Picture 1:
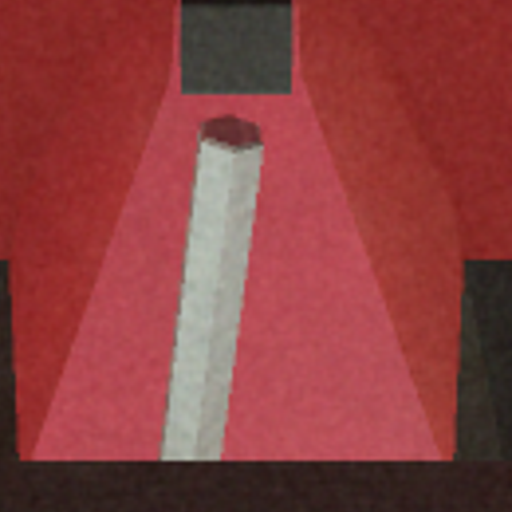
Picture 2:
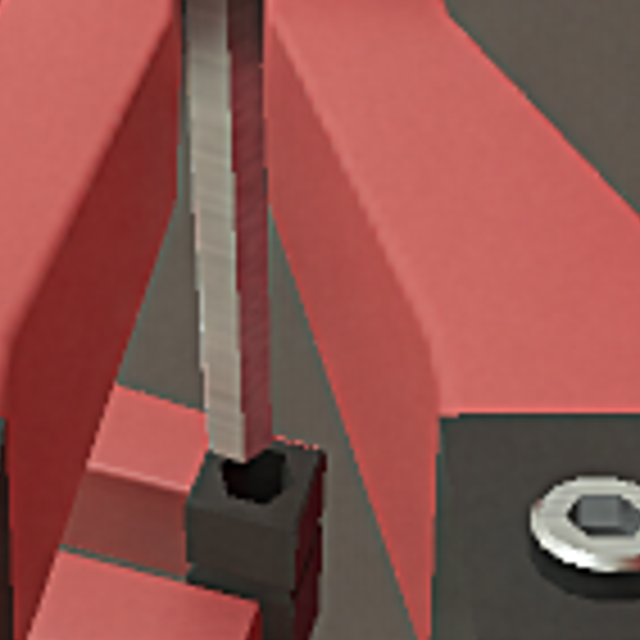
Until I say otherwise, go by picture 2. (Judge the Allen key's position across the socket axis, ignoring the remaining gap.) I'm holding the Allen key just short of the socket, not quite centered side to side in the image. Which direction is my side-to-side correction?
Rightward.
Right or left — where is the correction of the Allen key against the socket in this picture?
Right
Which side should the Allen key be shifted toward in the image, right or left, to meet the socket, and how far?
Right, 1.4 mm
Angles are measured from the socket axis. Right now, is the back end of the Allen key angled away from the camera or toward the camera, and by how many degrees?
Toward the camera, 6 degrees
